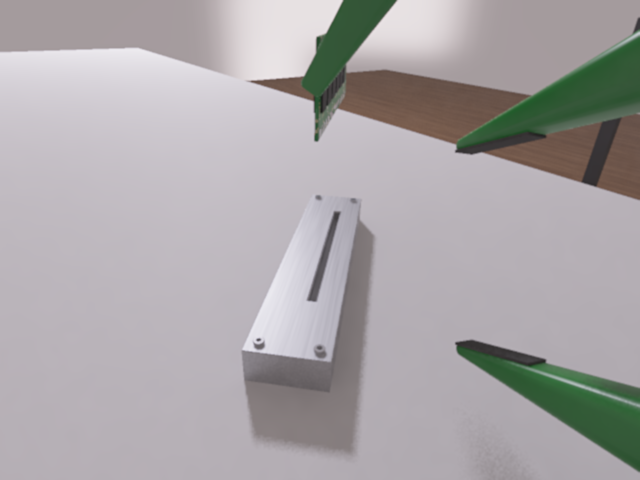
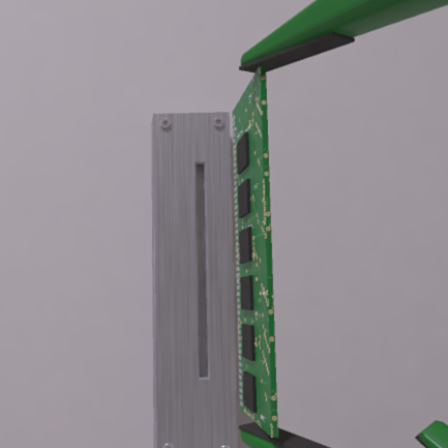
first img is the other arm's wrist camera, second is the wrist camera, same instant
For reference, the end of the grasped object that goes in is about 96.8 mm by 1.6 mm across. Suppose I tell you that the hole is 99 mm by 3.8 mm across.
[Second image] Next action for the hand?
It's lined up and straight, so push it straight in.
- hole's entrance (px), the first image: (327, 248)
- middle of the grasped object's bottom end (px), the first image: (332, 114)
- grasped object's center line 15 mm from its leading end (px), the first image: (334, 80)
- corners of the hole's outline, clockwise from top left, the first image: (334, 211), (340, 212), (316, 300), (308, 299)
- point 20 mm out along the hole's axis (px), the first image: (328, 216)
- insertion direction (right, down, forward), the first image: [-0.02, 0.87, 0.49]
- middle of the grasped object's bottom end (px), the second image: (238, 255)
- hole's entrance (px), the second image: (202, 268)
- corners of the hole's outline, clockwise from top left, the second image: (196, 164), (204, 164), (208, 376), (199, 376)
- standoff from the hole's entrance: 74 mm
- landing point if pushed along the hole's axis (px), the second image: (202, 269)
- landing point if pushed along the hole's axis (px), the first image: (327, 248)
